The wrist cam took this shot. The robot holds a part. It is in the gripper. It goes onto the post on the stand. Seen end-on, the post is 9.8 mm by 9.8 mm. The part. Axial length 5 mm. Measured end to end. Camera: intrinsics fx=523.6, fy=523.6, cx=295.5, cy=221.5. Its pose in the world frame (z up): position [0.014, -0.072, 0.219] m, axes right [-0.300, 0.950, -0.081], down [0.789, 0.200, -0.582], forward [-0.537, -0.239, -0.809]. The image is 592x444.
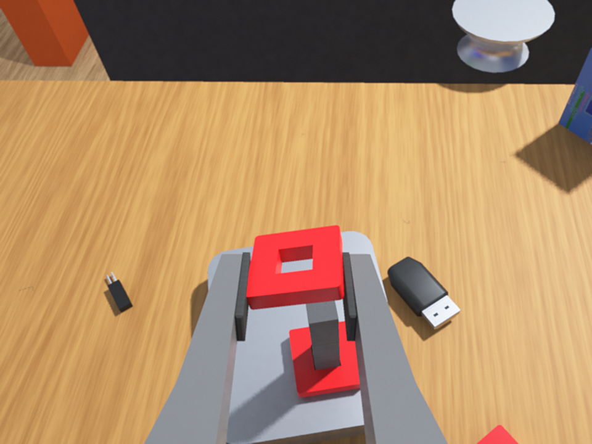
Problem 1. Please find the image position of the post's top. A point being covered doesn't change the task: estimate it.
[321, 307]
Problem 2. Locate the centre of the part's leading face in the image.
[298, 272]
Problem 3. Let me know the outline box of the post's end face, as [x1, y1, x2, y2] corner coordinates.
[304, 292, 338, 323]
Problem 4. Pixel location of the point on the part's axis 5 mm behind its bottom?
[294, 260]
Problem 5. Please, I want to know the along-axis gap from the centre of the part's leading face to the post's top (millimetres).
25 mm
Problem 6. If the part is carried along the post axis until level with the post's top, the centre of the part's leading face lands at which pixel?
[304, 310]
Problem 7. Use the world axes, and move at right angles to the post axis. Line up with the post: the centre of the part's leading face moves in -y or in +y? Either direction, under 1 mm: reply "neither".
+y
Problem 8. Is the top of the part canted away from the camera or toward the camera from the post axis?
away
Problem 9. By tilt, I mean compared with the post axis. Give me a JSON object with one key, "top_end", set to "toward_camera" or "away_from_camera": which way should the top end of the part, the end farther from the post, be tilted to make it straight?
{"top_end": "toward_camera"}
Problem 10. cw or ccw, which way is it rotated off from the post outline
cw
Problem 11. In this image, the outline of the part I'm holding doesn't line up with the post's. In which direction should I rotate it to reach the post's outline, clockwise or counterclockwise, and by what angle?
Counterclockwise, 8°.
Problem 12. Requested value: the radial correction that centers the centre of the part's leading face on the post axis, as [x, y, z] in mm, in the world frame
[-2.3, 5.3, 0.0]
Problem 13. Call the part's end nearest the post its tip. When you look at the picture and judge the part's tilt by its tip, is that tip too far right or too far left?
The tip is too far right.
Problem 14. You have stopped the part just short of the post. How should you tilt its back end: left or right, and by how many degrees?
Right, 6°
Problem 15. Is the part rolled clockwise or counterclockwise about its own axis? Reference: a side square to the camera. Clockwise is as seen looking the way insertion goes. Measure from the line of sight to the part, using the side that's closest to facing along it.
clockwise
